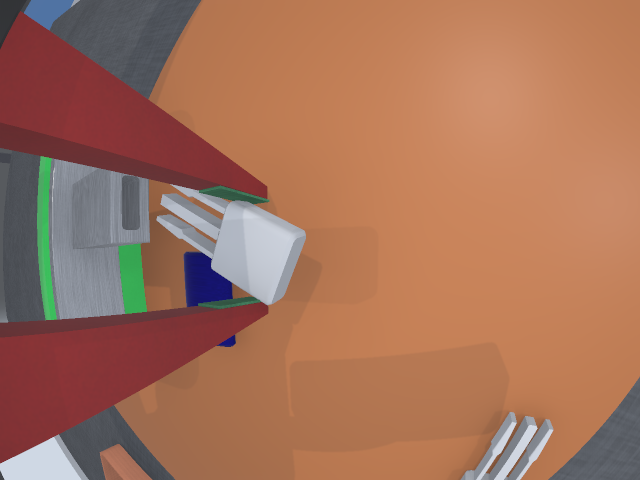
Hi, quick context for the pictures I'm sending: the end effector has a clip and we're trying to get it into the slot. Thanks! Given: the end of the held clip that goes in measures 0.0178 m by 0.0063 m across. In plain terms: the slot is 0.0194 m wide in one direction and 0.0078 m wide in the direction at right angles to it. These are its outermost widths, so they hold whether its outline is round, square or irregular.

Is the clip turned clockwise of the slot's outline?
No.

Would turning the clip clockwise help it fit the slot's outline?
Yes.

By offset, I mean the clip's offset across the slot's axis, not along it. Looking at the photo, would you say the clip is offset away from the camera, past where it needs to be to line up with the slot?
Yes

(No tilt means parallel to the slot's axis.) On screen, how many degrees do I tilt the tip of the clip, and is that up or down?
30.0°, down

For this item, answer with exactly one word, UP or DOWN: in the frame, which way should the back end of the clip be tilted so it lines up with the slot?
UP

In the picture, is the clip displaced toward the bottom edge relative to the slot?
Yes

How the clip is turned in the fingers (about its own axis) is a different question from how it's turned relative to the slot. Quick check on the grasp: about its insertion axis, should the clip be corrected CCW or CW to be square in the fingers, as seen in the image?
CW
